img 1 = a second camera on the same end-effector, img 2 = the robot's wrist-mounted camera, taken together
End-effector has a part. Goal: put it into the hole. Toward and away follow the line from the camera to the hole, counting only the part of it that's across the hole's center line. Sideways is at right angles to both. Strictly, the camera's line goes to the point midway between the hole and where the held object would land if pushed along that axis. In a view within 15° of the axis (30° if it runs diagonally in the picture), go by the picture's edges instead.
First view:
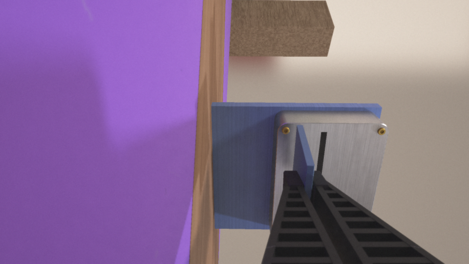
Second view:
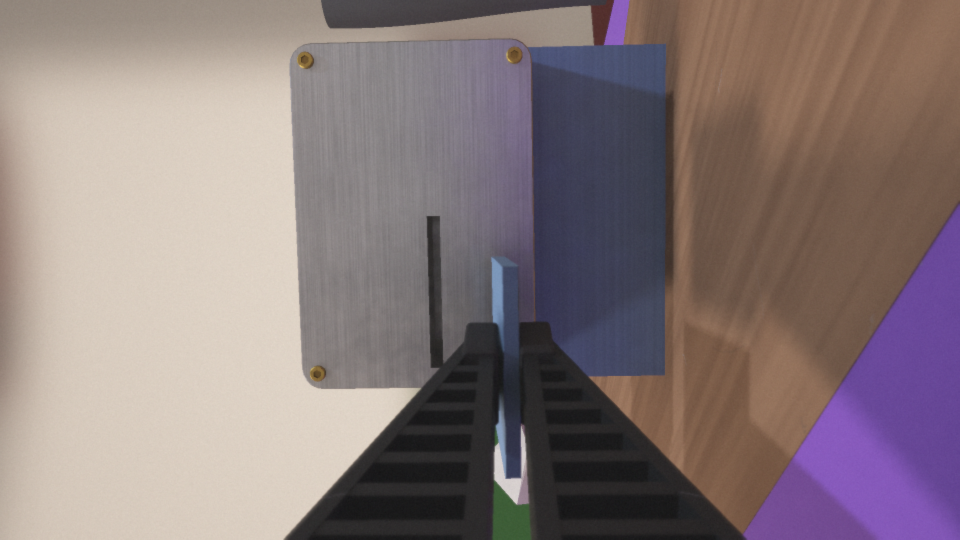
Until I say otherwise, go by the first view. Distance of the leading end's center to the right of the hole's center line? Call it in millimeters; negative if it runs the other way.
-14.0

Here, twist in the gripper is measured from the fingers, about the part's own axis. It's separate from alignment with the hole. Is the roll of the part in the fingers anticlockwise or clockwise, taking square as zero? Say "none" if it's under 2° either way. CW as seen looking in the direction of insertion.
none

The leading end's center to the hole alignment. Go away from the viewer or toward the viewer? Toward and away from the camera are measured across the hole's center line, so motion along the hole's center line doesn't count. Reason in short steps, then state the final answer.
Leading end at (296, 158), hole at (320, 163)
Gap along the axis ≈ 15.7 mm
Pushed straight in, it lands at (293, 147)
Its miss has a component of 23.4 px toward the viewer
Scale that way ≈ 1.22 px/mm
Offset = 23.4 / 1.22 = 19.2 mm
=> away

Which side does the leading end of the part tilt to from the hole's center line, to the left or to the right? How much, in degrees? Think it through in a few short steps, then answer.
Leading end at (296, 158)
20 mm back along its center line: (300, 174)
If it were straight, that would be at (301, 174)
The difference has a component of 1.6 px to the left
At about 1.66 px/mm, that's 1.6 / 1.66 = 1.0 mm
Its rear end leans asin(1.0 / 20) = 3° that way, so its leading end points to the right
=> 3° right
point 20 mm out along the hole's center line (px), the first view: (326, 178)
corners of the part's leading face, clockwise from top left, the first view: (296, 124), (302, 124), (296, 189), (291, 188)
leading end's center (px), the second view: (499, 337)
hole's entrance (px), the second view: (435, 292)
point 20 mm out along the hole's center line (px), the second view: (429, 300)
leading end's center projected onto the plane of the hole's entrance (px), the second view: (498, 329)
